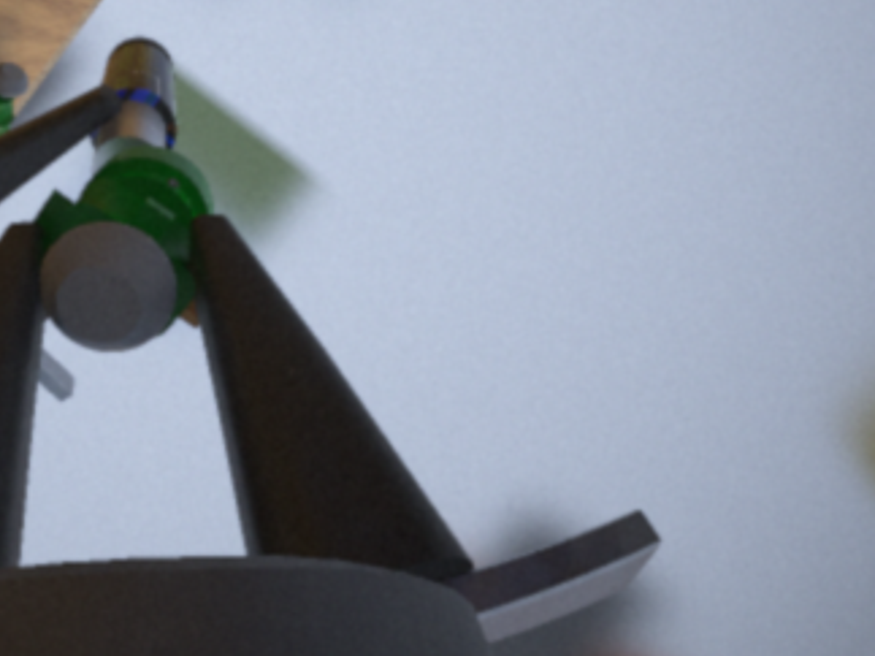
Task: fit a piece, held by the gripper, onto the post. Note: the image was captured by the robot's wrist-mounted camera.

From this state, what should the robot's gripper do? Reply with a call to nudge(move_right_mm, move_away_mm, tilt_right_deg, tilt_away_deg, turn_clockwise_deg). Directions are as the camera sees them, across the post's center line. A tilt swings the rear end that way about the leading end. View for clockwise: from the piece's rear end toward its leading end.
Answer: nudge(-5.7, 0.5, 8, 9, 0)
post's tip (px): [128, 170]
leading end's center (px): [150, 207]
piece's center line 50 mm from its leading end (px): [100, 301]
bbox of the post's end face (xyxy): [91, 136, 165, 204]
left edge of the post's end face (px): [91, 168]
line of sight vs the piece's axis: 19 deg
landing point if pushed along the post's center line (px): [151, 170]
